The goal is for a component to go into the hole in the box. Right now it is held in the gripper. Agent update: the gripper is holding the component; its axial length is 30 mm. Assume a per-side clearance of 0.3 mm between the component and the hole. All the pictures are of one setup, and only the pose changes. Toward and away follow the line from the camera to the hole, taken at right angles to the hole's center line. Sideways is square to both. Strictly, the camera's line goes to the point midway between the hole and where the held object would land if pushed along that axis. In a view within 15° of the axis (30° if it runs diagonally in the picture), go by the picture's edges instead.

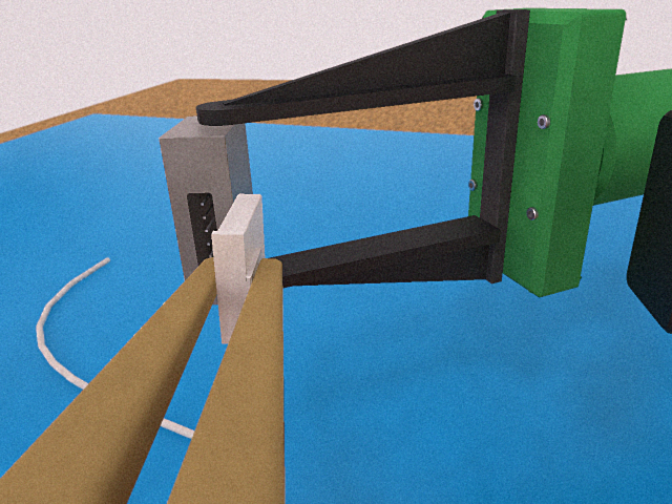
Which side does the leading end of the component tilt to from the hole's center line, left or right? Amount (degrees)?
0°
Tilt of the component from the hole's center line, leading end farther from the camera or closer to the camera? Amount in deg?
0°
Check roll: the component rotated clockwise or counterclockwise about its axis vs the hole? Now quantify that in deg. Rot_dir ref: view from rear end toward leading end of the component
Clockwise, 3°
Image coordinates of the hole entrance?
(206, 239)
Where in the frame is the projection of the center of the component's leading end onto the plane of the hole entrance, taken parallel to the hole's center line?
(254, 236)
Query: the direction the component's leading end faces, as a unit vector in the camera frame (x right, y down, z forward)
[0.02, -0.43, 0.90]
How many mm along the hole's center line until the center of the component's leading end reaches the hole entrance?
2.9 mm

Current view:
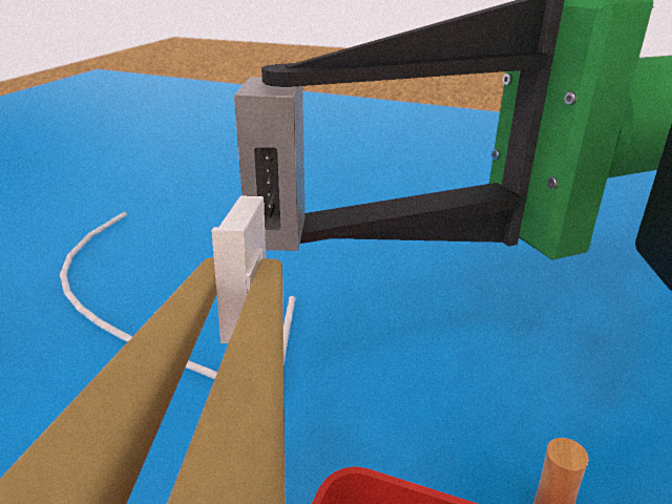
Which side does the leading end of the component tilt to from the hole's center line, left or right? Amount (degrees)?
Right, 2°
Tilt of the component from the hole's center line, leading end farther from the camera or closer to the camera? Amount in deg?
Farther, 6°
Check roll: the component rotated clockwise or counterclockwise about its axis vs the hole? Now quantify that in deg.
0°
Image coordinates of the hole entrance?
(267, 190)
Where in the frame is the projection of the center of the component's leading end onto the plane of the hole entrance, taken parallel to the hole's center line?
(267, 205)
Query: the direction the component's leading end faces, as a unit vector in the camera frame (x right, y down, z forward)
[0.03, -0.38, 0.92]
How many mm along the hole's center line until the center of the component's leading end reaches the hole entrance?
26.6 mm
